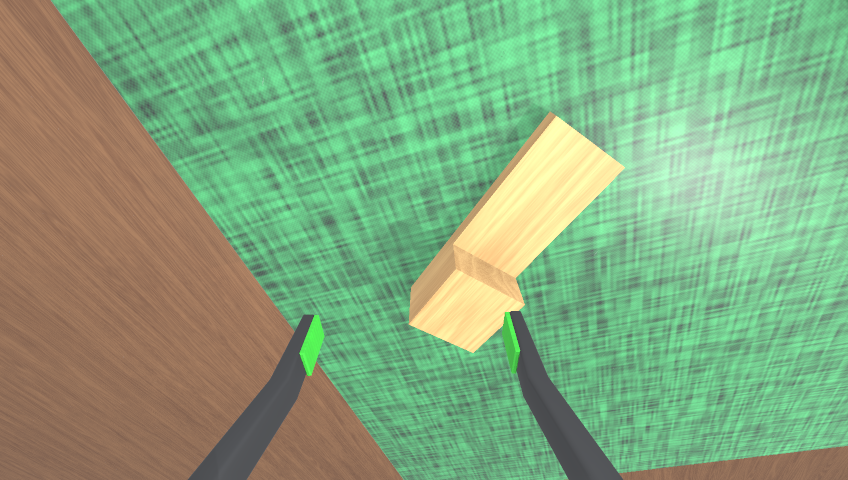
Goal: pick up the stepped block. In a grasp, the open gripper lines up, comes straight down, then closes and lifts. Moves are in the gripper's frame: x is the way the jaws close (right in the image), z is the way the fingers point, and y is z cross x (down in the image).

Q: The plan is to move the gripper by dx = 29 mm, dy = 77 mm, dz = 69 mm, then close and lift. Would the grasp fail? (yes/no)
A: yes

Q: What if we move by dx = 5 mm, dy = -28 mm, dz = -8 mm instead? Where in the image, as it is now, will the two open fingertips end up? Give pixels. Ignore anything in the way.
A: [313, 282] and [530, 278]

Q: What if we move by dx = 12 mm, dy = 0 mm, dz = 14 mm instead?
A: [359, 299] and [526, 296]
